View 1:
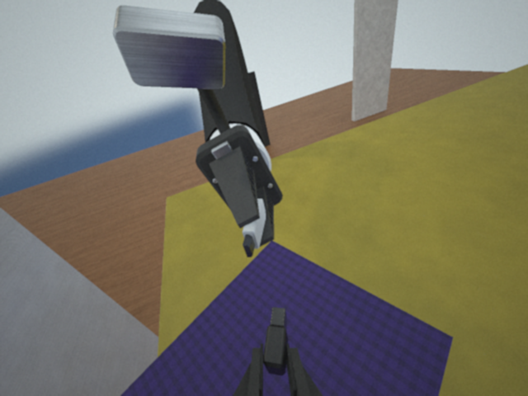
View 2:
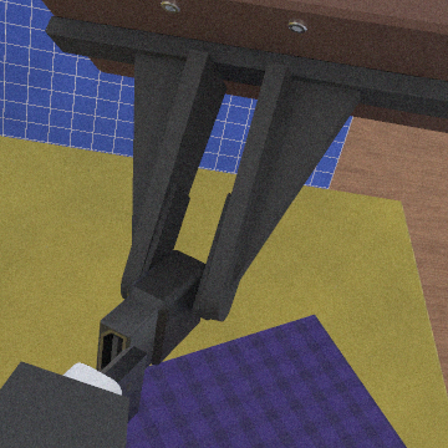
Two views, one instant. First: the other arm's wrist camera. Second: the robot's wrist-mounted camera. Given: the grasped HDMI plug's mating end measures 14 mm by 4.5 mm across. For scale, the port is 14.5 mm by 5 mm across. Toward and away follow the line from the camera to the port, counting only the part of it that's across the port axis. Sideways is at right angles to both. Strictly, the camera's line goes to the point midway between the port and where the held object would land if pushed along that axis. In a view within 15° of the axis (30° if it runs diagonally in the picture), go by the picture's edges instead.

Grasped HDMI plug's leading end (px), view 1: [247, 251]
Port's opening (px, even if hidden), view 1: [280, 313]
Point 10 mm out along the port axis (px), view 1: [281, 297]
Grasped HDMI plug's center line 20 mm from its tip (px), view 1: [254, 228]
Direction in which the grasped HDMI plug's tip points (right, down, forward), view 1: [-0.17, 0.66, -0.73]
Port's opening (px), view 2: [111, 357]
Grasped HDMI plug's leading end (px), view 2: [132, 376]
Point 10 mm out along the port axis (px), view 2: [80, 386]
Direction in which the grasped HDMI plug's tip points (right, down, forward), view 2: [0.37, -0.38, 0.85]
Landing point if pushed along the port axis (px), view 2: [213, 294]
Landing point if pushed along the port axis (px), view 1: [238, 287]
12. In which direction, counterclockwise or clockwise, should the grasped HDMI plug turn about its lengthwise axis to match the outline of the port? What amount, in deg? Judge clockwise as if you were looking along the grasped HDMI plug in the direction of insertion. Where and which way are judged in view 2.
1 degree counterclockwise
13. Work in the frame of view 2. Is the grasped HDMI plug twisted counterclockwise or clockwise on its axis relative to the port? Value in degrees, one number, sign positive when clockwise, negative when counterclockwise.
+1
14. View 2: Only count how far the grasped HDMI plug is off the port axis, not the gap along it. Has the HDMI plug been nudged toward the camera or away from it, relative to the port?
Toward it
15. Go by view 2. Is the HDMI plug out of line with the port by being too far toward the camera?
Yes
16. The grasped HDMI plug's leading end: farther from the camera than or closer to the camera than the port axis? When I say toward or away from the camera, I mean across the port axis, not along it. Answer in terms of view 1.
Closer
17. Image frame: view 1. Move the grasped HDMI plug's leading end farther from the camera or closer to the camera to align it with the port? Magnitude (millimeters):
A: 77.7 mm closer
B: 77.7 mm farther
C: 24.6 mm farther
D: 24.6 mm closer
C
